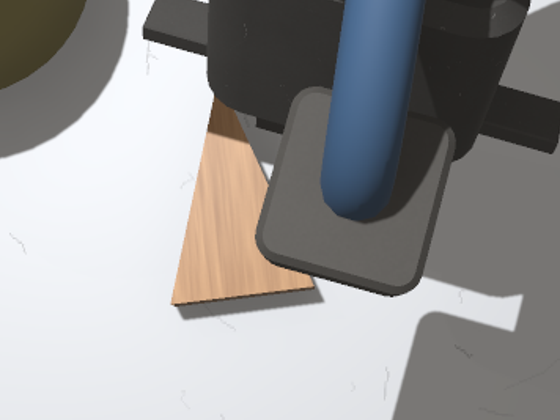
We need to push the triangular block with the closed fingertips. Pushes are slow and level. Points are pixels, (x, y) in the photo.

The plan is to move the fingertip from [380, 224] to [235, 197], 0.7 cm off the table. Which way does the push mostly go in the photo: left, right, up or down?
left

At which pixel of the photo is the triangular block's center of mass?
[235, 222]

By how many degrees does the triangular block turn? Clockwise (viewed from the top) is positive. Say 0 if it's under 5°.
-27
